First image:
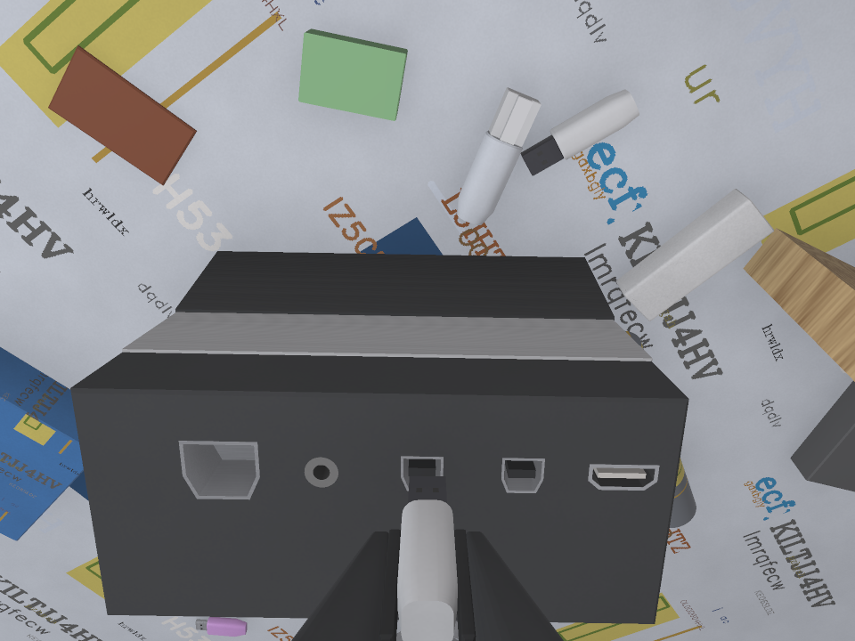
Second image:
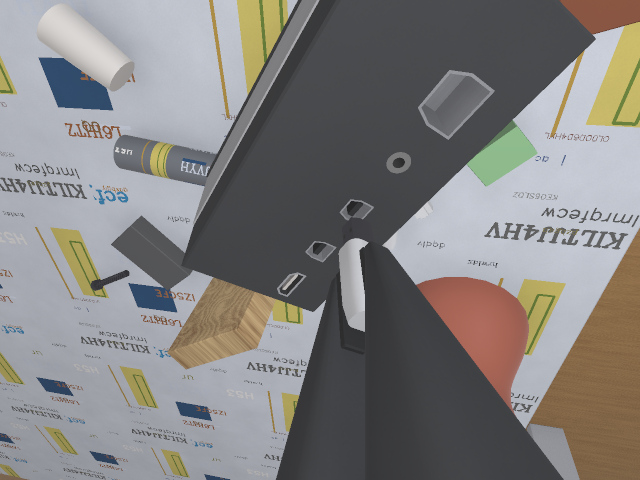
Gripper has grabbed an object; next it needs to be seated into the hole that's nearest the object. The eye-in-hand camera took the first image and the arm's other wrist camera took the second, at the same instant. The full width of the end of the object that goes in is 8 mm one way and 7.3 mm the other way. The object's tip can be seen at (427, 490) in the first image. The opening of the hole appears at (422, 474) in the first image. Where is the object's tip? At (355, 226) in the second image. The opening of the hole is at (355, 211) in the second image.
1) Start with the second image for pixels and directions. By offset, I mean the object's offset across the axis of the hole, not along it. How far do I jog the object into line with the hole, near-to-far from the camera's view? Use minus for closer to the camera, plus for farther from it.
-1.0 mm
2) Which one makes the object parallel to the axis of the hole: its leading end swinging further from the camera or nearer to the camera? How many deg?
0°
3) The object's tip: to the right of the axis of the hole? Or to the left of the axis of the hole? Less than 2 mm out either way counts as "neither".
neither
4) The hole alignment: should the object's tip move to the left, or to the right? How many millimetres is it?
Right, 0.9 mm
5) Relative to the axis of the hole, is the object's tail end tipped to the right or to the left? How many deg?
Left, 1°
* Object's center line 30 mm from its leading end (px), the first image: (427, 585)
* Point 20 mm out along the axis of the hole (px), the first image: (420, 526)
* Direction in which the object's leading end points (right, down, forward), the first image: [0.00, -0.29, 0.96]
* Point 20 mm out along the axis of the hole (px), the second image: (361, 251)
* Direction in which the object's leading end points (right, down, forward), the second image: [-0.02, -0.69, 0.73]
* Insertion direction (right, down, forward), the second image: [-0.03, -0.69, 0.73]
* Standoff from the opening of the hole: 6.7 mm
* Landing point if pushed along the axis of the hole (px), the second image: (353, 213)
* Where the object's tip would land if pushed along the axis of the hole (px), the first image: (427, 474)
